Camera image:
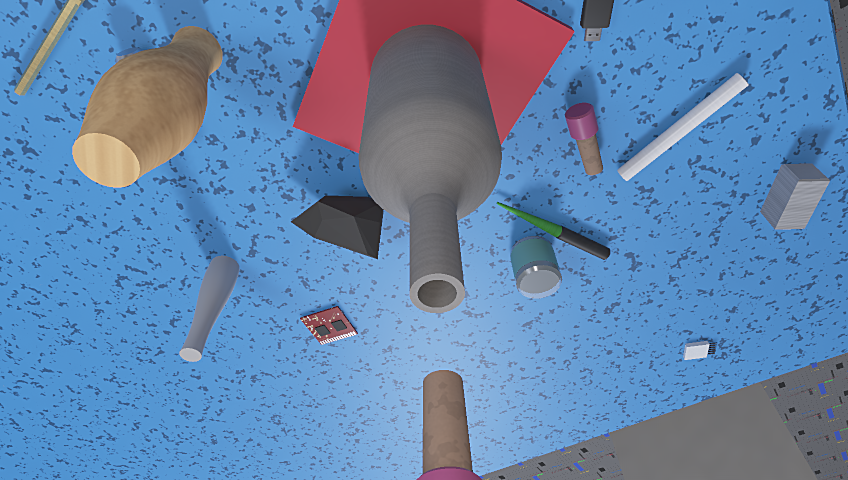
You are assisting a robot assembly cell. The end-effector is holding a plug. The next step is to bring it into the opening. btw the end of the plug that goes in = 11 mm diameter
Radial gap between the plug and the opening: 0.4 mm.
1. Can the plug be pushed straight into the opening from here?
Yes. It's lined up and straight, so push it straight in.
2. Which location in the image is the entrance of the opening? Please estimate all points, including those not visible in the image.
(437, 294)
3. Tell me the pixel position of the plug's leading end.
(442, 382)
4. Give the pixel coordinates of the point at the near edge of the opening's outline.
(436, 279)
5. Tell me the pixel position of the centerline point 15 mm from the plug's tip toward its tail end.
(445, 435)
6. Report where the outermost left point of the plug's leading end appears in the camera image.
(423, 383)
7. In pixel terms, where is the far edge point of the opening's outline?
(437, 307)
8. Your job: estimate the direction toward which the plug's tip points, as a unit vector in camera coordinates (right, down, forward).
[-0.02, -0.63, 0.77]
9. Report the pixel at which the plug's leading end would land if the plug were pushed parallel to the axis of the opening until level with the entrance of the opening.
(438, 294)
